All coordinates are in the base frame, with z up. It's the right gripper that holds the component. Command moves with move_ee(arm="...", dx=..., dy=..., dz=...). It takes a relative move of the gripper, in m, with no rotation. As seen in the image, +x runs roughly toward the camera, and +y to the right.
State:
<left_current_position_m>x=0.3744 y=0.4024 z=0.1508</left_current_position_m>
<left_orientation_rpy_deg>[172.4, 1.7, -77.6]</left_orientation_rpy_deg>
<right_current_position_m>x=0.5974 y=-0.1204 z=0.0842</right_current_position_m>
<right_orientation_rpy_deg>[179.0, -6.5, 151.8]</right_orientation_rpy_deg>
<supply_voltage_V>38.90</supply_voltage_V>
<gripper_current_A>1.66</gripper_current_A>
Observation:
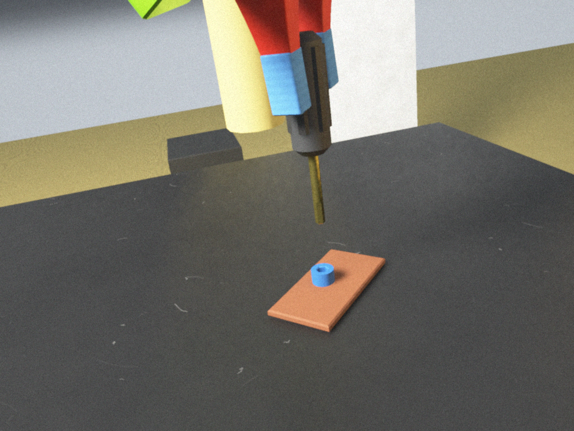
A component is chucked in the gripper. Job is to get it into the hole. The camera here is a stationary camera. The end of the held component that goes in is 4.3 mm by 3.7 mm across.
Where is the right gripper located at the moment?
x=0.5974 y=-0.1204 z=0.0842

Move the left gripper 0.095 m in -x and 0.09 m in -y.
move_ee(arm="left", dx=-0.0950, dy=-0.0900, dz=0.0000)

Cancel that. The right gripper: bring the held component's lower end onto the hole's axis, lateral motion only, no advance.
move_ee(arm="right", dx=0.0031, dy=-0.0016, dz=0.0000)
